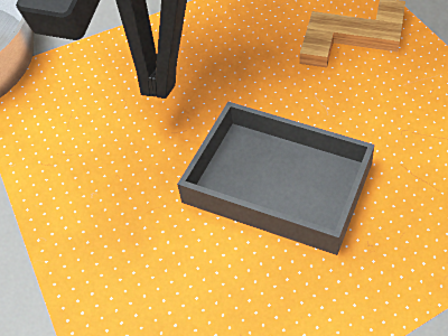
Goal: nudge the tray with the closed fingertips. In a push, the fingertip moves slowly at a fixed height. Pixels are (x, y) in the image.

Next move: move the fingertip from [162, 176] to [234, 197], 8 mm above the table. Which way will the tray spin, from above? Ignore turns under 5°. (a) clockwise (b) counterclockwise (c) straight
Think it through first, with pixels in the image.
In the image, it goes mostly right.
The center of mass is at [279, 176].
The push's line passes below the center of mass.
Pushing right, below the center of mass, turns it counterclockwise.
Answer: b
